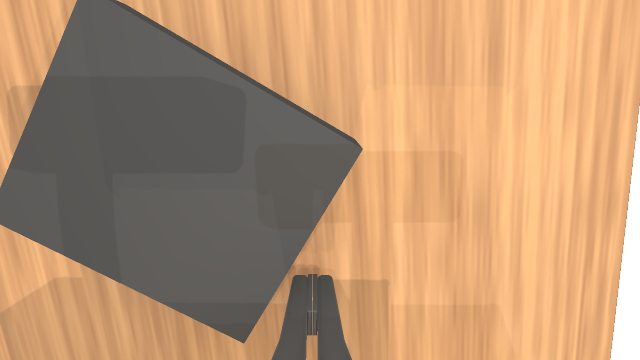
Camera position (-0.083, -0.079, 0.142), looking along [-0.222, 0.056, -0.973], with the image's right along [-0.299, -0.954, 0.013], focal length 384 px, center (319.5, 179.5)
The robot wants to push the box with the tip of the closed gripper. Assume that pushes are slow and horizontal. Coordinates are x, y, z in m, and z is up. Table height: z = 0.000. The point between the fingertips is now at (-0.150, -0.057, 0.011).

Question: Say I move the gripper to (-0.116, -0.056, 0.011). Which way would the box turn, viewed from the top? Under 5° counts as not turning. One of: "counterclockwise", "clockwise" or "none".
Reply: counterclockwise

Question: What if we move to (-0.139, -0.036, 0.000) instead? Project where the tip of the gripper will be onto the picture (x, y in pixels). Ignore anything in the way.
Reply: (254, 261)
